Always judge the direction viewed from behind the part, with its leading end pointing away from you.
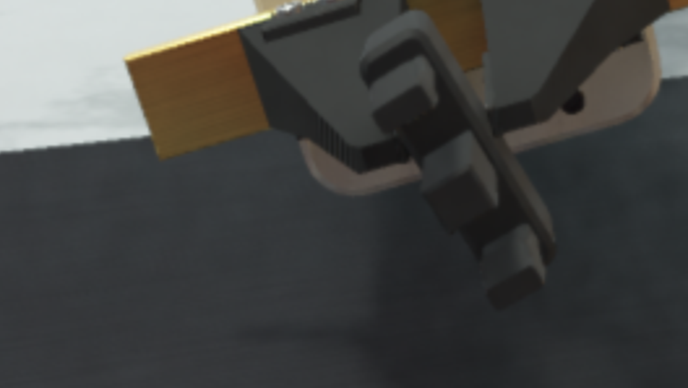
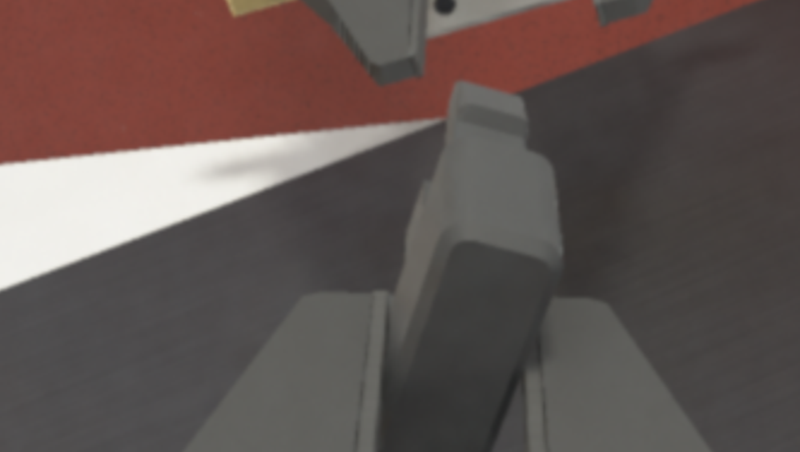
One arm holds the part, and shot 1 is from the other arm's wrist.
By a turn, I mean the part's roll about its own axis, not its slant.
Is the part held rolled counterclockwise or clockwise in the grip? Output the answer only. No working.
clockwise
